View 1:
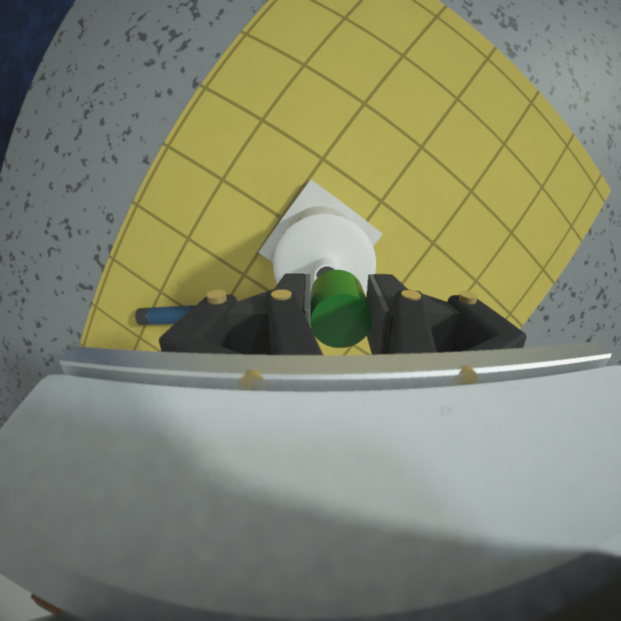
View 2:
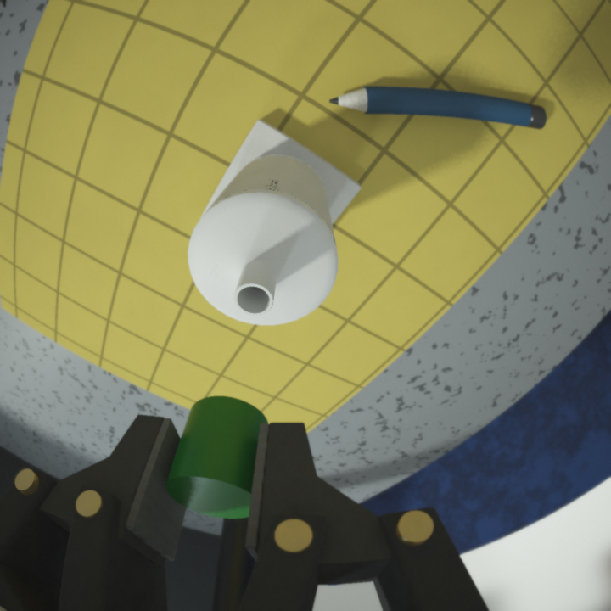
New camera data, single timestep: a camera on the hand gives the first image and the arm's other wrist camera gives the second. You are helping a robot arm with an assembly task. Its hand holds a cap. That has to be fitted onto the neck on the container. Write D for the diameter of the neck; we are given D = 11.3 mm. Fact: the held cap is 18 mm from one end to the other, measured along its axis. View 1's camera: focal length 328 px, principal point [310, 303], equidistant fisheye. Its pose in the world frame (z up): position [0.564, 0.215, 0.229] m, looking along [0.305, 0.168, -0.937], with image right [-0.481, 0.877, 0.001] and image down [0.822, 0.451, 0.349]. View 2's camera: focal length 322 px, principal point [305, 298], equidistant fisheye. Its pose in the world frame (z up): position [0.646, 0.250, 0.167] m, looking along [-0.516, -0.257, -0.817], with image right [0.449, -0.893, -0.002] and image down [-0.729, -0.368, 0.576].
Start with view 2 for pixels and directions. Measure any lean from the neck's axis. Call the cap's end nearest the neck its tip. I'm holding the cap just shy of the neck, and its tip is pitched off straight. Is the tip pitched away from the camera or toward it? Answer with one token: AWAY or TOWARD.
AWAY
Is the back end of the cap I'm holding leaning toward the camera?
Yes.
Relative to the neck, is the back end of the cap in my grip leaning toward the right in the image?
No
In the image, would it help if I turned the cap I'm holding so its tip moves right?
No
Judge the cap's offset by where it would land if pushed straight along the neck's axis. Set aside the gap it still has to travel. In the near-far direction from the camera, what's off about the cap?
It's too far from the camera.
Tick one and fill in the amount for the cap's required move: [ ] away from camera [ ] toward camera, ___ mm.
Toward camera, 5 mm
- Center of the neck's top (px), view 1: [326, 276]
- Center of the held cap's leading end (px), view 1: [336, 293]
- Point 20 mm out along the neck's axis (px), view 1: [329, 291]
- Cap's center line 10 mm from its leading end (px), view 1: [339, 308]
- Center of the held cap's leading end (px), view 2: [229, 422]
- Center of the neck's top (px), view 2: [253, 300]
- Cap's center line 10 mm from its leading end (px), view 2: [220, 462]
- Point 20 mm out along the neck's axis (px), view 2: [242, 351]
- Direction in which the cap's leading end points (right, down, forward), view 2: [0.01, -0.49, 0.87]
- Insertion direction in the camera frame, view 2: [0.00, -0.58, 0.82]
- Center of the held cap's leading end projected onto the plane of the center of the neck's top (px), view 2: [251, 313]
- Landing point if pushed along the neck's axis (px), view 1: [330, 266]
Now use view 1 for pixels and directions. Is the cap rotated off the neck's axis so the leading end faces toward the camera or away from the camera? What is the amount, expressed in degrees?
Toward, 6°
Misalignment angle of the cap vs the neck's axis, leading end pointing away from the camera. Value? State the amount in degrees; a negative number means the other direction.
-6
